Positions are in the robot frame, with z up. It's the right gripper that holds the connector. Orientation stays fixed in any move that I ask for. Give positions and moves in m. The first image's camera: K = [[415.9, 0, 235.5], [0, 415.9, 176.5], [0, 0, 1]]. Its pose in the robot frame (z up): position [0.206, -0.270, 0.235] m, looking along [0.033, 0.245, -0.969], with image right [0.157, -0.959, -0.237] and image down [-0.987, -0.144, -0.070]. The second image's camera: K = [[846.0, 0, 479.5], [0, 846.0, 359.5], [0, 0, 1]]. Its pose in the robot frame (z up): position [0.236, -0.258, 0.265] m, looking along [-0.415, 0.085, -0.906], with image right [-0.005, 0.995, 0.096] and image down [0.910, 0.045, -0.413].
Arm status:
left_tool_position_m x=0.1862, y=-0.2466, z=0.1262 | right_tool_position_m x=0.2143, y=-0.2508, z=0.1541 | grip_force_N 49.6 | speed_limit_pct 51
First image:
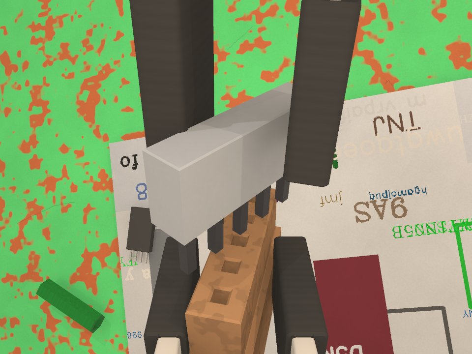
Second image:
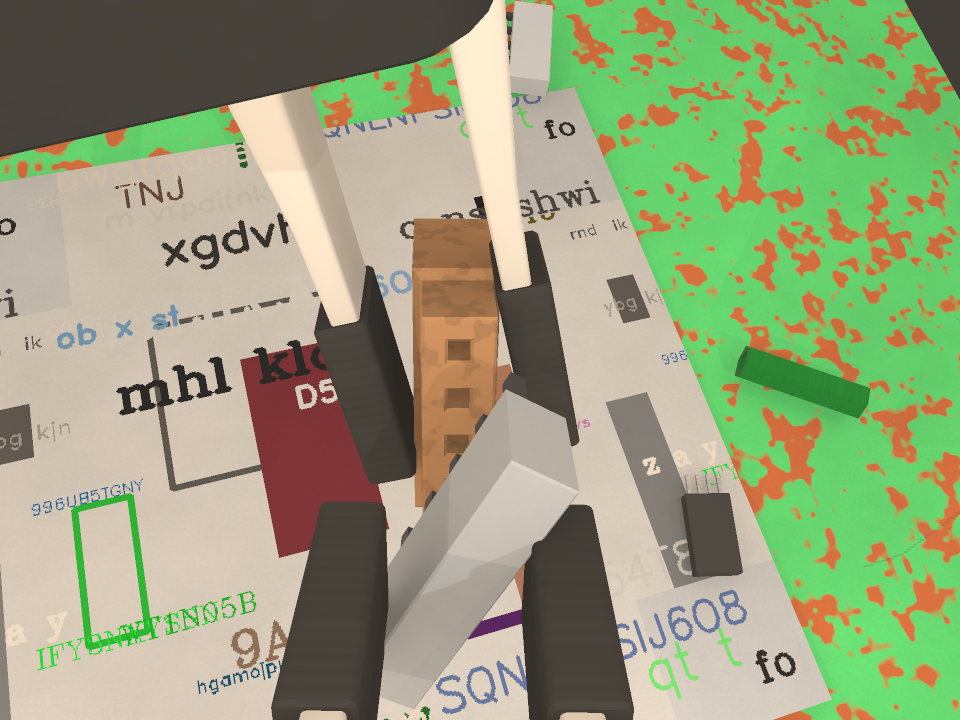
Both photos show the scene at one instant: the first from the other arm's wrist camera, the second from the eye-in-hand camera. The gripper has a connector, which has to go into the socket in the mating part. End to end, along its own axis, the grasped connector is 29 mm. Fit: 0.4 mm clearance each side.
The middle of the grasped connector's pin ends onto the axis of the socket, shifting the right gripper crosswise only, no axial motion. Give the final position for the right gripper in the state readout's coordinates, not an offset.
x=0.2128, y=-0.2513, z=0.1561
